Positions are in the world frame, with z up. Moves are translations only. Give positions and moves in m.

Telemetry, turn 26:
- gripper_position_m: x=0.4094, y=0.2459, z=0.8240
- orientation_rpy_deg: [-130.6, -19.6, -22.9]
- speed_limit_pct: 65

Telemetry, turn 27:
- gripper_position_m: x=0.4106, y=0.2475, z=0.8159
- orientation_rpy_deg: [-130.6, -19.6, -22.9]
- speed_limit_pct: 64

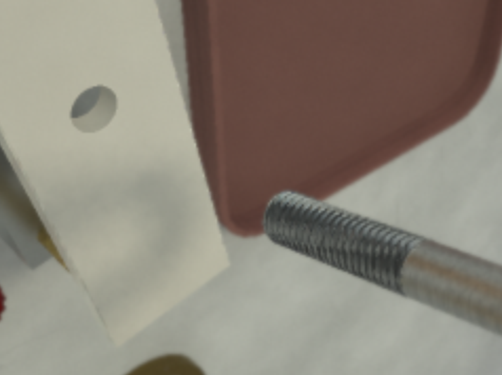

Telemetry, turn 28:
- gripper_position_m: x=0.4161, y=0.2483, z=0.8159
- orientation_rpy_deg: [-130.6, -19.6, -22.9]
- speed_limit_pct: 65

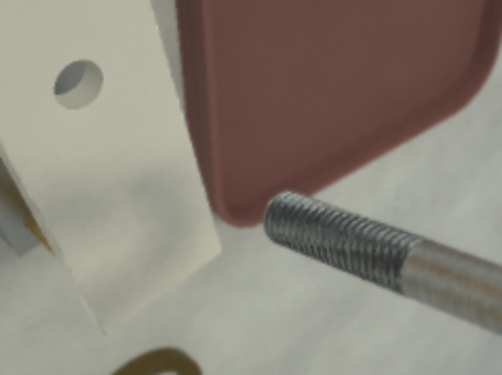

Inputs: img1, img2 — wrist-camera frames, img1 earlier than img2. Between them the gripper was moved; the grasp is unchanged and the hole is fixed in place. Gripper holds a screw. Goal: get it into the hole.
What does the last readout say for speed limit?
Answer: 65%

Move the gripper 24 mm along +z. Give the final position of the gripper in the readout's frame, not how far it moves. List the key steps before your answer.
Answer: Now at x=0.4161, y=0.2483, z=0.8159
Move by x=0.0000, y=0.0000, z=0.0240
x: 0.4161 + 0.0000 = 0.4161
y: 0.2483 + 0.0000 = 0.2483
z: 0.8159 + 0.0240 = 0.8399
Answer: x=0.4161, y=0.2483, z=0.8399
